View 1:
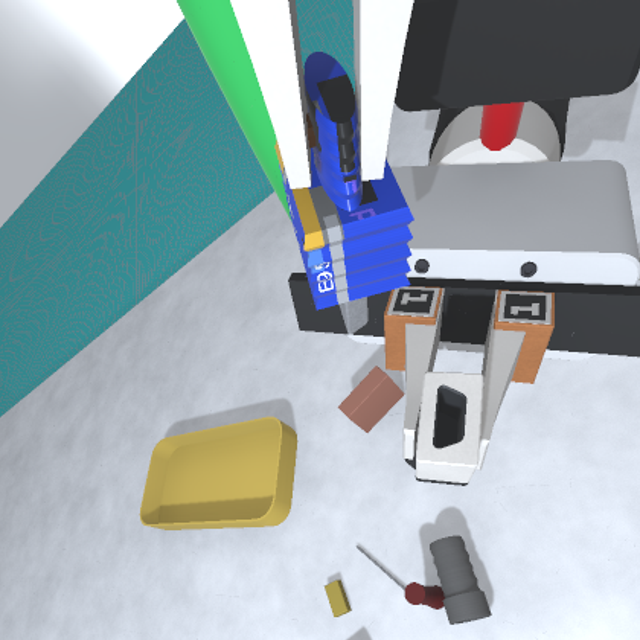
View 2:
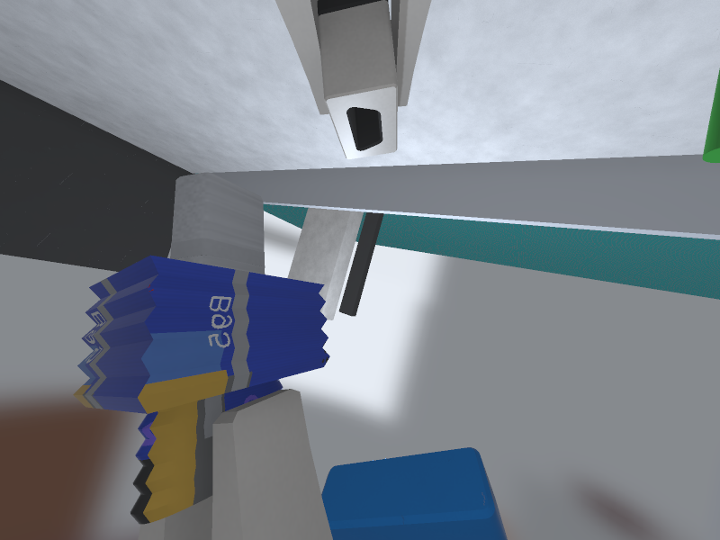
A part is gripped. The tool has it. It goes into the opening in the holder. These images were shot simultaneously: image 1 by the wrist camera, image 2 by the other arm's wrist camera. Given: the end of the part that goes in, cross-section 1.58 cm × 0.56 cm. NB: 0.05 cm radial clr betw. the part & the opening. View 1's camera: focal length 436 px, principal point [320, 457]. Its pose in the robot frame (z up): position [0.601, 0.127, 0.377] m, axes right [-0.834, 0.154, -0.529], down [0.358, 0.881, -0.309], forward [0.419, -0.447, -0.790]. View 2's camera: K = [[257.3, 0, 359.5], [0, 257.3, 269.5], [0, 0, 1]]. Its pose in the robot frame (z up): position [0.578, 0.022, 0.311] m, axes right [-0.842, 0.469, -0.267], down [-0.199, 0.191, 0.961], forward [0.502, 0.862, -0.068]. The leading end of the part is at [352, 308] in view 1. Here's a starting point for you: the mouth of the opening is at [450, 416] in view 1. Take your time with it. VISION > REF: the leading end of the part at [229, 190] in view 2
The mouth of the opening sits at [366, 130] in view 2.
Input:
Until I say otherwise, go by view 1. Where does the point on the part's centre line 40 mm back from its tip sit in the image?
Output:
[333, 131]
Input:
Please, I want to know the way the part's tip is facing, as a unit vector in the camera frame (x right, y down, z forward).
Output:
[0.14, 0.40, 0.90]
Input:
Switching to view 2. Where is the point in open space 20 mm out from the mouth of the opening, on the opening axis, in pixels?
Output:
[374, 206]
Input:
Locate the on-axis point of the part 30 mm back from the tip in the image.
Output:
[227, 358]
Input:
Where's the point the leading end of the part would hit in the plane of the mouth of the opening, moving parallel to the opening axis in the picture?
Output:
[225, 93]
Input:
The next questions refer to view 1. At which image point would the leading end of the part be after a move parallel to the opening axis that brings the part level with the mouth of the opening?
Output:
[361, 349]
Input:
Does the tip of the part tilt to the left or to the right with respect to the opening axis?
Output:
Left
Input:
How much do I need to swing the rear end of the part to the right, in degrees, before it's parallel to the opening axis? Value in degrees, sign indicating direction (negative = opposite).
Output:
-4
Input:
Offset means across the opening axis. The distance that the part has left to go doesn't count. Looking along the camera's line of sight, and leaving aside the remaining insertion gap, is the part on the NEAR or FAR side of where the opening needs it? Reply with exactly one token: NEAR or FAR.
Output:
FAR
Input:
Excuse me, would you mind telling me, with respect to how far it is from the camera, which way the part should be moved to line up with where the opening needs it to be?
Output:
Nearer the camera
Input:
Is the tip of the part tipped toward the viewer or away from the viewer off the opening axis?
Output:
Toward
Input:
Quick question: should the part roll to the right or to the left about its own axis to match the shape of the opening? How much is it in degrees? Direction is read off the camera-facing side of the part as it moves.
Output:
Left, 22 degrees
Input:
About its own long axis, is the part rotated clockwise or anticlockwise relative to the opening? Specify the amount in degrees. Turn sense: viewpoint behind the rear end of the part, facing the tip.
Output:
Anticlockwise, 22 degrees
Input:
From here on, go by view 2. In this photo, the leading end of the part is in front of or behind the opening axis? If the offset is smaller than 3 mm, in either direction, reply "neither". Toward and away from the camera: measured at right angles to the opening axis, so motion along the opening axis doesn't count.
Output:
In front
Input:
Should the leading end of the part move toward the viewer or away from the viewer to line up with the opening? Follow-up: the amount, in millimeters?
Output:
Away, 10.4 mm
